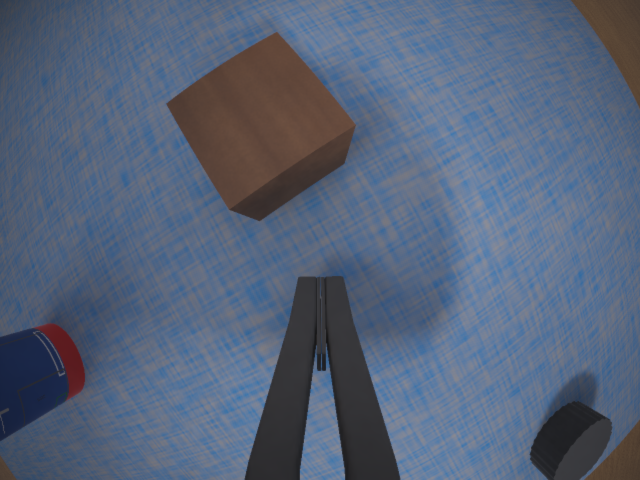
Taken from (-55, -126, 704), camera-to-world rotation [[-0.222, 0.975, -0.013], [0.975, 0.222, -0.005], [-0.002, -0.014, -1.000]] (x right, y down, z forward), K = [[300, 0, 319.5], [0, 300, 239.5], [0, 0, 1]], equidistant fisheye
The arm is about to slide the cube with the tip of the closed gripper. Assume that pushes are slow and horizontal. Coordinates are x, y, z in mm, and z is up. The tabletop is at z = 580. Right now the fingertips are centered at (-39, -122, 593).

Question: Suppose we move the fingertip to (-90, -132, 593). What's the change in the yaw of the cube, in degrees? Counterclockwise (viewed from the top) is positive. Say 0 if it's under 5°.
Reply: 24

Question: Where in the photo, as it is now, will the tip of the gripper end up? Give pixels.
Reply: (325, 152)

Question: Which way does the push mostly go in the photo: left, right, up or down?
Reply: up
